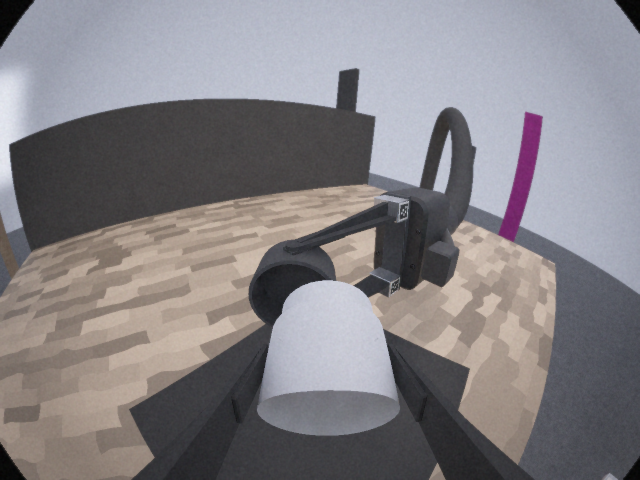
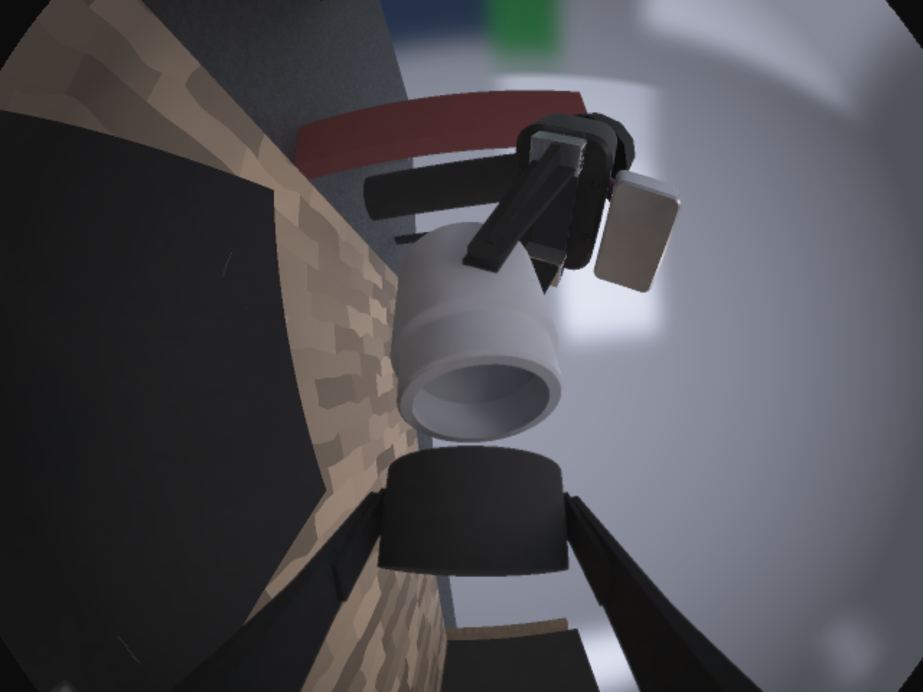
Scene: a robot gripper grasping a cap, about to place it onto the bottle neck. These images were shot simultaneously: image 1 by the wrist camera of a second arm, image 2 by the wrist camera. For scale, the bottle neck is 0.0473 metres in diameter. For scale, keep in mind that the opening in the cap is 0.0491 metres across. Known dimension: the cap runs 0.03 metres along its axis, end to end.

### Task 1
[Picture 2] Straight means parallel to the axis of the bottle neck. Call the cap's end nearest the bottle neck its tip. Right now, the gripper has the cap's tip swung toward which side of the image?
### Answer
Right
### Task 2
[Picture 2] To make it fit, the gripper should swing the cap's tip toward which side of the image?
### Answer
Left
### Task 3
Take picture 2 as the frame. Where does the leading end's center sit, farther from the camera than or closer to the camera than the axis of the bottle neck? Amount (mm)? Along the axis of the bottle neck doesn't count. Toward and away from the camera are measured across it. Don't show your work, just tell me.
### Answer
20.0 mm farther
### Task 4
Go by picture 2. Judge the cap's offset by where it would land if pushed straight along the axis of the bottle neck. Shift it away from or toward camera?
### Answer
Toward
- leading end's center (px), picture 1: (292, 301)
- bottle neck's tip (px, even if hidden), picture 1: (327, 314)
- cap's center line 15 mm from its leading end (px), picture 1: (294, 287)
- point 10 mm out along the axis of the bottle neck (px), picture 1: (327, 301)
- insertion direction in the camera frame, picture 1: [0.00, 0.48, -0.88]
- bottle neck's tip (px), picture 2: (481, 407)
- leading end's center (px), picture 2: (474, 479)
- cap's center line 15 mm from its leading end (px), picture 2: (473, 525)
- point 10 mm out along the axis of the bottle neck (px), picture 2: (485, 439)
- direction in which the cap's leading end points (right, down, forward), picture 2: [0.02, -0.78, 0.63]
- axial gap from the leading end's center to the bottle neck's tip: 13.9 mm
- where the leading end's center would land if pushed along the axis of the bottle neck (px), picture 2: (470, 439)
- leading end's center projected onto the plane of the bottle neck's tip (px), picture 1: (289, 318)
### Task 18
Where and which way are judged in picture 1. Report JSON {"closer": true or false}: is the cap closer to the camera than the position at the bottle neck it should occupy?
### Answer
{"closer": false}
